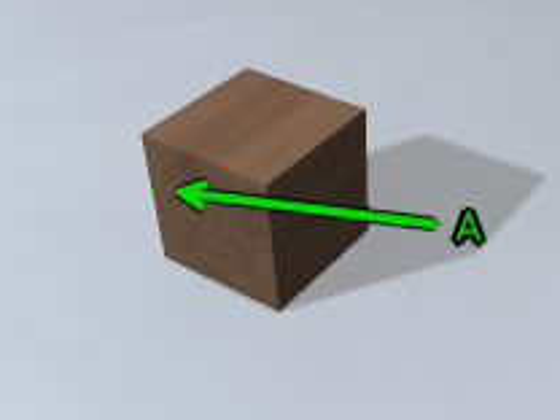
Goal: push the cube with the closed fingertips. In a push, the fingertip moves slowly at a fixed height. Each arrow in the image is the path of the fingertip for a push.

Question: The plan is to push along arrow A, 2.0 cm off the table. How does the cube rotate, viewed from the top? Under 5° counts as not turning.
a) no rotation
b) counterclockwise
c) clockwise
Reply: c

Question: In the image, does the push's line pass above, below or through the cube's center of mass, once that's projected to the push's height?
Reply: Below it

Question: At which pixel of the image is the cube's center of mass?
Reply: (262, 185)

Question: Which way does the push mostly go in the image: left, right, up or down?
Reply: left

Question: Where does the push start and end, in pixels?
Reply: From (432, 223) to (181, 192)
